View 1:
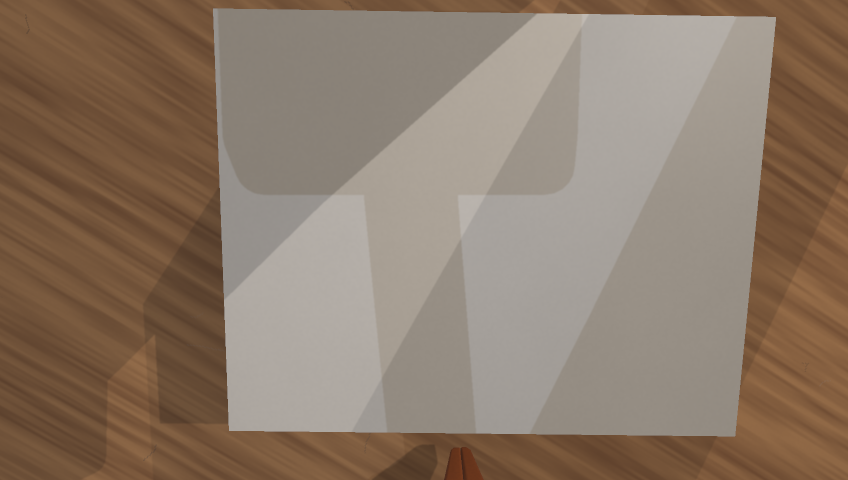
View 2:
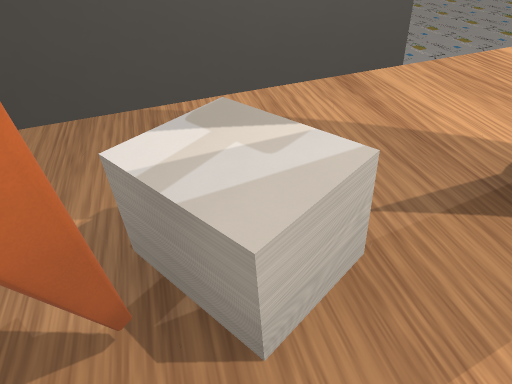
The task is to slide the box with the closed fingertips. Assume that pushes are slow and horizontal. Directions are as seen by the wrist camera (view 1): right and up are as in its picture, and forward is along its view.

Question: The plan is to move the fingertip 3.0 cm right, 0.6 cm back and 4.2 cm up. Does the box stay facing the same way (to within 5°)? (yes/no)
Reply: no

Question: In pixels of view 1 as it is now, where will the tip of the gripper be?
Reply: (568, 314)

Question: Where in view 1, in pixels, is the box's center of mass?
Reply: (473, 217)

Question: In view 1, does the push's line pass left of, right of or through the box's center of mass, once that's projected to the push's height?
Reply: Right of it

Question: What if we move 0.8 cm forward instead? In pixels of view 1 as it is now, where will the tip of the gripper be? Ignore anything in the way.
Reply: (458, 444)
